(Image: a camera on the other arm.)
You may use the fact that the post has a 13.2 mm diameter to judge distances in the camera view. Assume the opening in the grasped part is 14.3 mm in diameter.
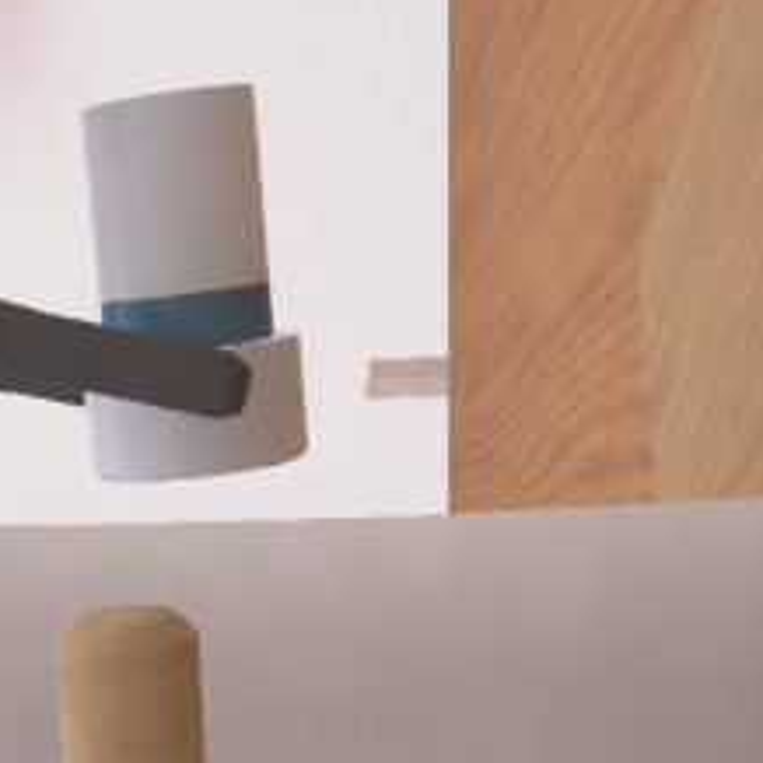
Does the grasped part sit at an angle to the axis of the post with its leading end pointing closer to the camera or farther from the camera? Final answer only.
farther
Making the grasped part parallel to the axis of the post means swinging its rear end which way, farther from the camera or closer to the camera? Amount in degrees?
farther, 2.4 deg
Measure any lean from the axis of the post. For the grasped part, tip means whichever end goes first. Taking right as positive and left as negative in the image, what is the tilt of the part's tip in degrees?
2.4°
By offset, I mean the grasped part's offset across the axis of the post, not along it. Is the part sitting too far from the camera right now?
Yes
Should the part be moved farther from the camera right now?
No
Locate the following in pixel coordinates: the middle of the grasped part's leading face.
(199, 462)
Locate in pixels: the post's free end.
(125, 614)
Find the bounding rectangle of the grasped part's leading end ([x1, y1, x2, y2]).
[93, 445, 308, 482]
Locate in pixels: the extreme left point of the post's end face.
(75, 617)
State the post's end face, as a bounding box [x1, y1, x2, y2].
[75, 604, 175, 624]
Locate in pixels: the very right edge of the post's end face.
(175, 611)
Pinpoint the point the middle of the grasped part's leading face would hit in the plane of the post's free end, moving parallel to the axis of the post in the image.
(206, 597)
